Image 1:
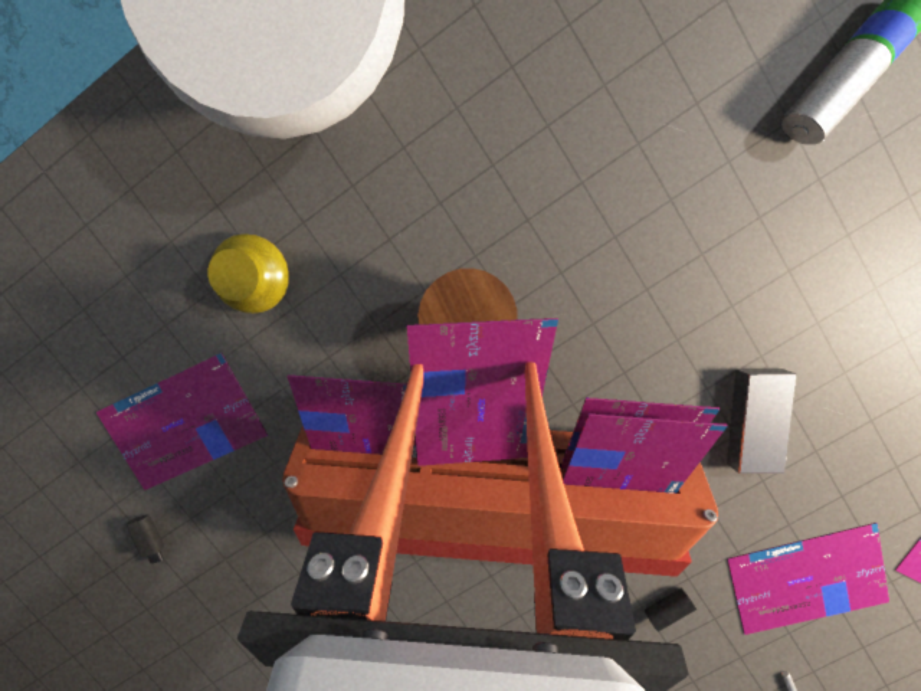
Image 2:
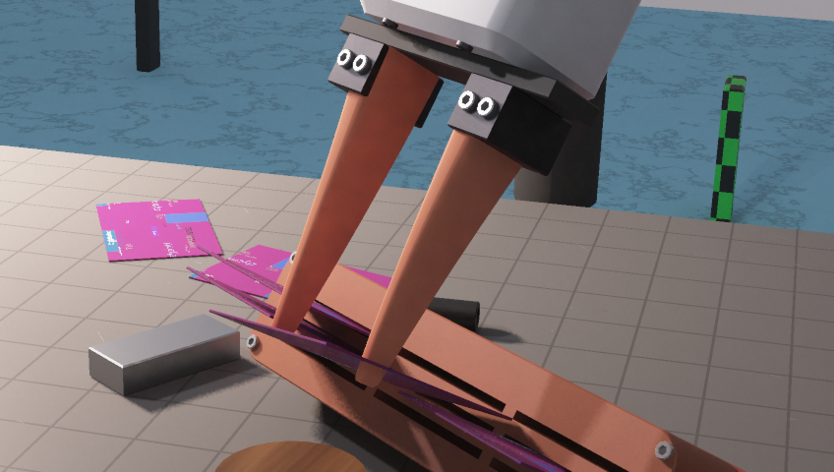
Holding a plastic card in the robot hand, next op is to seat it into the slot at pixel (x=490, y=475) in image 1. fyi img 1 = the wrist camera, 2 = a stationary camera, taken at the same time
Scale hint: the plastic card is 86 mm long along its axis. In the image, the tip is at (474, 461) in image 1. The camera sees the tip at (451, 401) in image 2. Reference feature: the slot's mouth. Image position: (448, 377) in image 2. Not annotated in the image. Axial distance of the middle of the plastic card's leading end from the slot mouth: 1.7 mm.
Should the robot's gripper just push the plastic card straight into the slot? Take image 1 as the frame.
No. Turn the plastic card 9.4° clockwise, as seen from its tail end. Move the plastic card 0.0085 m right and 0.0054 m to the near side. Then guide it straight in.

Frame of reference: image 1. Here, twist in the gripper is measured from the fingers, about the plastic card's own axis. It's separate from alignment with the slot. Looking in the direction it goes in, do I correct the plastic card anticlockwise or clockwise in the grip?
clockwise

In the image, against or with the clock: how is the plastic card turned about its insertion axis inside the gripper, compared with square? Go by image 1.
against the clock

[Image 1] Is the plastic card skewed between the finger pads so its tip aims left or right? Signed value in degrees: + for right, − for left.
0.0
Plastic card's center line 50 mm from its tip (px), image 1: (479, 390)
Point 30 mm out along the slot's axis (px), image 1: (496, 439)
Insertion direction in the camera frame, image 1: [-0.04, 0.72, 0.69]
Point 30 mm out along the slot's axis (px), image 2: (389, 349)
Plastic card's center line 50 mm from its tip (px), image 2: (348, 360)
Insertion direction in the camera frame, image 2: [0.64, 0.36, 0.67]
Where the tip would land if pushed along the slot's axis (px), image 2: (455, 402)
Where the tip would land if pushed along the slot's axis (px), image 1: (474, 462)
